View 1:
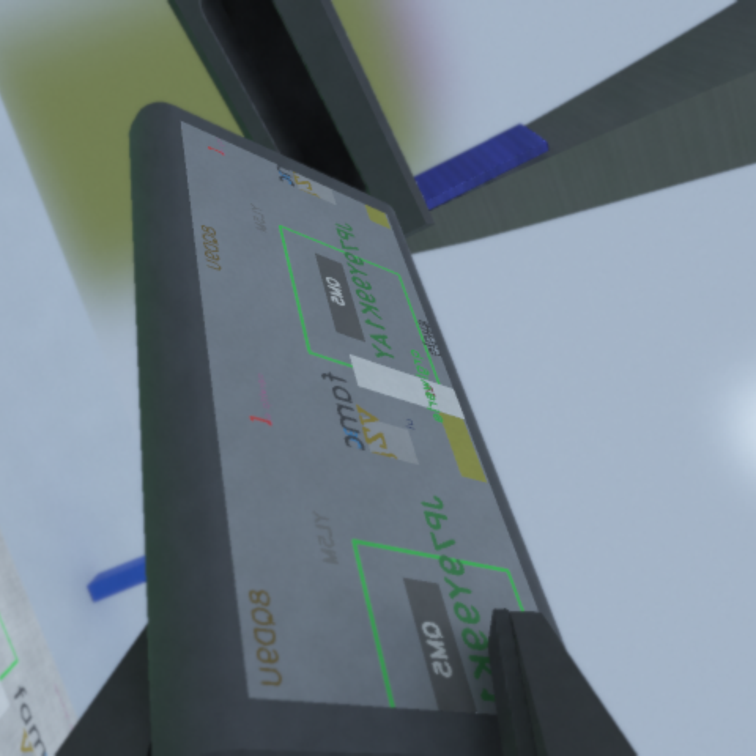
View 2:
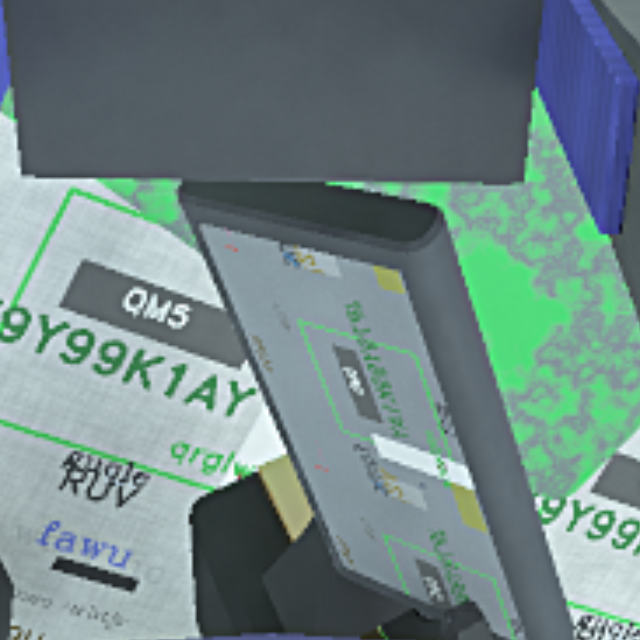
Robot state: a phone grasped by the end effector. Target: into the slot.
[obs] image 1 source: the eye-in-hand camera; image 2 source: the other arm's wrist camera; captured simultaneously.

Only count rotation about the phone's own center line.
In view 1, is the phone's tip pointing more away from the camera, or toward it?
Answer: Away

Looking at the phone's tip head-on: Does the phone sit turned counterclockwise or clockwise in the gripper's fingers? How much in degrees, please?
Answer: Counterclockwise, 33 degrees
